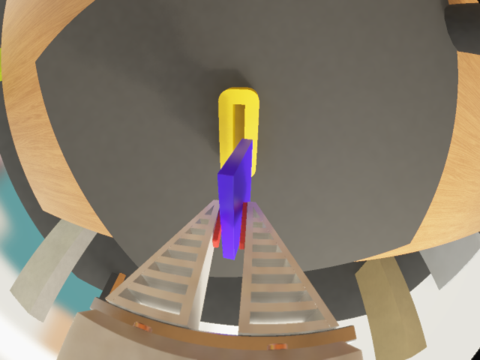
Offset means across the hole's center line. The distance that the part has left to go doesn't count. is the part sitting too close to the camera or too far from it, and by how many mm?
too far from the camera, 14 mm

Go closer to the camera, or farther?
Closer.

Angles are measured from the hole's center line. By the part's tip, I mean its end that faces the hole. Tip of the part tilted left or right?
Right

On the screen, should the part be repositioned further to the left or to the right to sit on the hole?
It should be repositioned further to the left.

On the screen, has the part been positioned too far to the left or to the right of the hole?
It has been positioned too far to the right.

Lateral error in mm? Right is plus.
9 mm
